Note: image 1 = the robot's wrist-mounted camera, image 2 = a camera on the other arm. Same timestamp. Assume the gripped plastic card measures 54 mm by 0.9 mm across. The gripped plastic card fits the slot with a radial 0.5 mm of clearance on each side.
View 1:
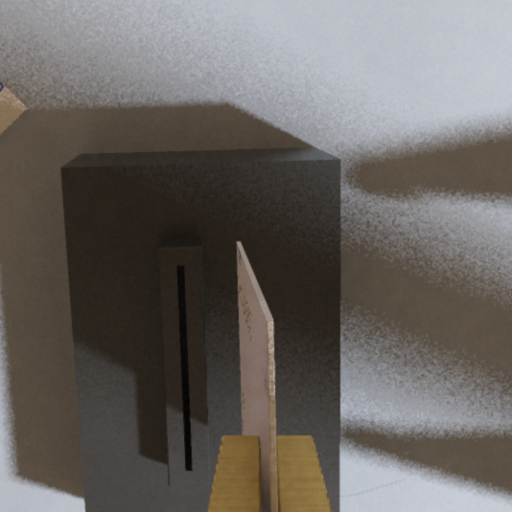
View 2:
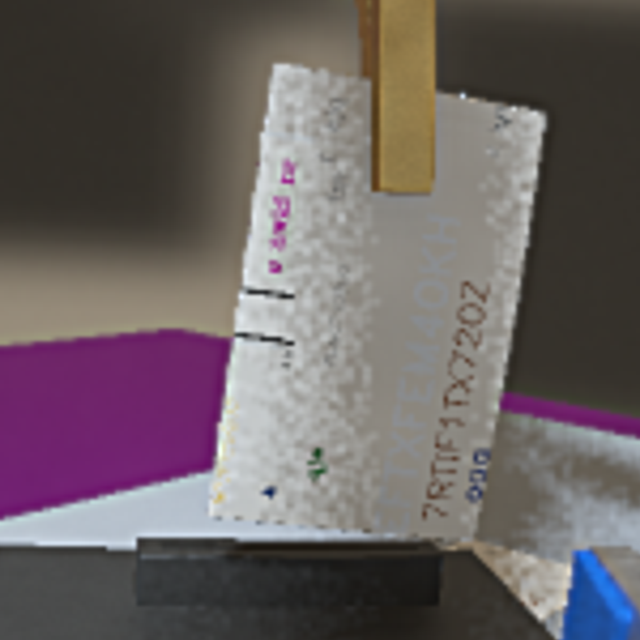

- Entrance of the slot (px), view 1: (184, 371)
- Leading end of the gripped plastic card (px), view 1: (241, 352)
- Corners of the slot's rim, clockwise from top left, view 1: (176, 267), (184, 267), (192, 468), (185, 469)
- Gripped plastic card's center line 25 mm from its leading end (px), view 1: (247, 384)
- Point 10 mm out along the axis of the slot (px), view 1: (184, 386)
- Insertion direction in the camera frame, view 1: [-0.09, -0.20, 0.98]
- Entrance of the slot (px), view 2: (291, 547)
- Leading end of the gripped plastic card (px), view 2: (343, 530)
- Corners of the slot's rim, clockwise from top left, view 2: (161, 544), (414, 545), (416, 548), (162, 547)
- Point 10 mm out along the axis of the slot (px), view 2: (295, 501)
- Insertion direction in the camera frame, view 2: [-0.05, 0.99, 0.16]
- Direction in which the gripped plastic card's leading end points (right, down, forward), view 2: [-0.14, 0.98, 0.12]
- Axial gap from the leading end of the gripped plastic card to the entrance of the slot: 9 mm
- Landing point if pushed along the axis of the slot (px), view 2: (340, 571)
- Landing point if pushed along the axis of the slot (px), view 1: (239, 340)

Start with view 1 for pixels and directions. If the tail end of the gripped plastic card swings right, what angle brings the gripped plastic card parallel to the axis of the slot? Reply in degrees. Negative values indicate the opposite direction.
1

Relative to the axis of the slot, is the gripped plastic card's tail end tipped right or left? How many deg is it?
1 deg left

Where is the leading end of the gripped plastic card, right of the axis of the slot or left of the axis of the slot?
Right

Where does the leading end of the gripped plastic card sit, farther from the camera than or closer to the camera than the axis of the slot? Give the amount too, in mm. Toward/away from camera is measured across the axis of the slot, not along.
6 mm closer

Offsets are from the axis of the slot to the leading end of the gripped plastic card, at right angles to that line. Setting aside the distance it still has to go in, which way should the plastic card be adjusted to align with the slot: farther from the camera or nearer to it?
Farther

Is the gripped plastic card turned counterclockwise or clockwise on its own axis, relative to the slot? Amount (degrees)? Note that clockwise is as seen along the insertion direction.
0 deg

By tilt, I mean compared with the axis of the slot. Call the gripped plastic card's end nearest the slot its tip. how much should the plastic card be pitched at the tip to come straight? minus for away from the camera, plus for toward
+5°

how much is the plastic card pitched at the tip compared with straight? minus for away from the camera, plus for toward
-5°
